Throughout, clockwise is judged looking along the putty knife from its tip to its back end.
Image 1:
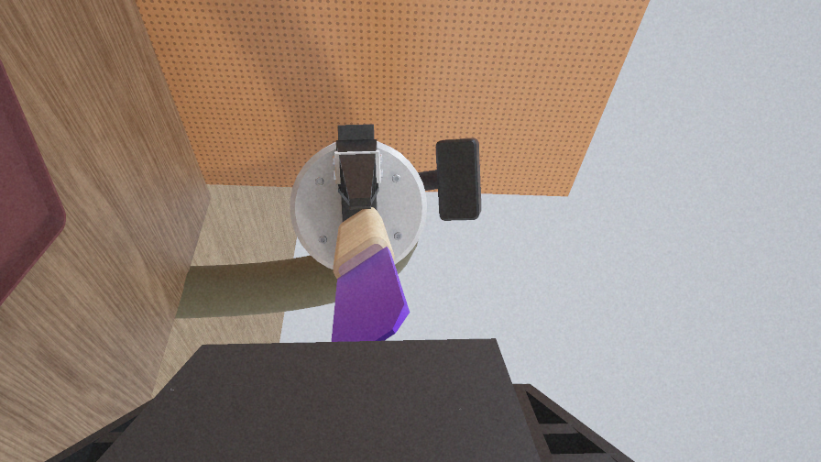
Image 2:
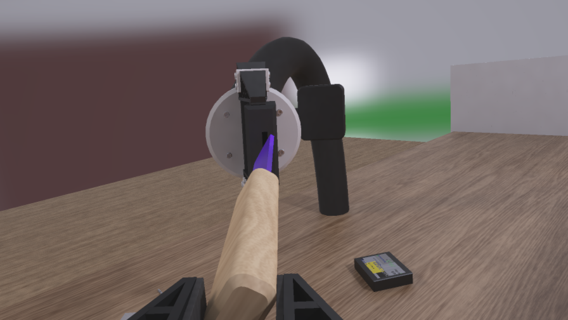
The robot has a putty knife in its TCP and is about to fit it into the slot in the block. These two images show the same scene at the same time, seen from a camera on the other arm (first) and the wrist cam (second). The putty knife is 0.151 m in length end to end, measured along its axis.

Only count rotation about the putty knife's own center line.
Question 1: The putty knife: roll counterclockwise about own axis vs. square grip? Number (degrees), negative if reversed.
31.2
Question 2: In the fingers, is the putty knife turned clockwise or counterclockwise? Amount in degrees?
counterclockwise, 31.2 deg
